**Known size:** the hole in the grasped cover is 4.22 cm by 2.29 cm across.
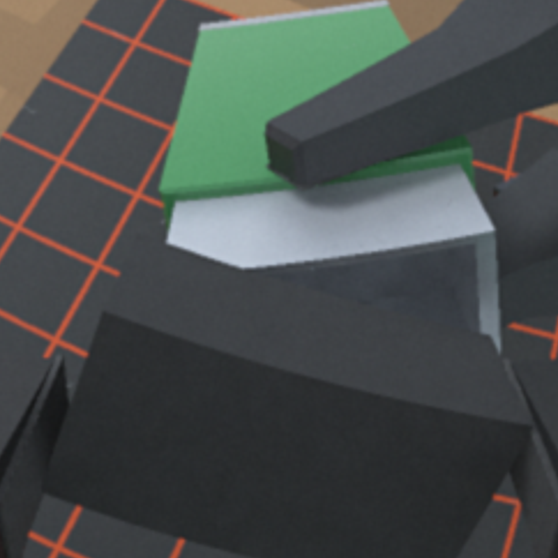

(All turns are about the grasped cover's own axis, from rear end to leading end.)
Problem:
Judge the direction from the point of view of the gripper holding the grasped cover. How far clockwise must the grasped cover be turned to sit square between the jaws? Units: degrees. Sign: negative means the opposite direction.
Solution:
-19
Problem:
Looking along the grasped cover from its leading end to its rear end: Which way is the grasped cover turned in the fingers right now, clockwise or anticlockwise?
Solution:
anticlockwise
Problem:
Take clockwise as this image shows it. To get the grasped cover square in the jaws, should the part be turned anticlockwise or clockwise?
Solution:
anticlockwise
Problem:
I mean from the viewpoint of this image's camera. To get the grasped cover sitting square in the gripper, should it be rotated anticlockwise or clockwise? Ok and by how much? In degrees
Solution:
anticlockwise, 19 degrees
